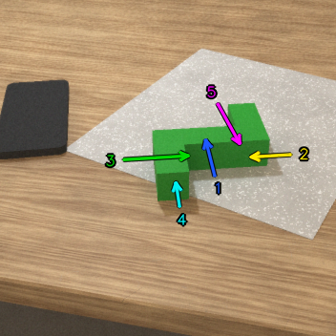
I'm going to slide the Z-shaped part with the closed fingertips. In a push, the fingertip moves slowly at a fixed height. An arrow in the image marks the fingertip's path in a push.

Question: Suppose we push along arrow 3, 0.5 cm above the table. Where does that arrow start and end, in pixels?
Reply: From (123, 159) to (188, 155)

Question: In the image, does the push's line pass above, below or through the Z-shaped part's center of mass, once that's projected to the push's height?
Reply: Through it

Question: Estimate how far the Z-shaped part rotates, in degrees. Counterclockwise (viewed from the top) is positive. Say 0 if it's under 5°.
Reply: 0
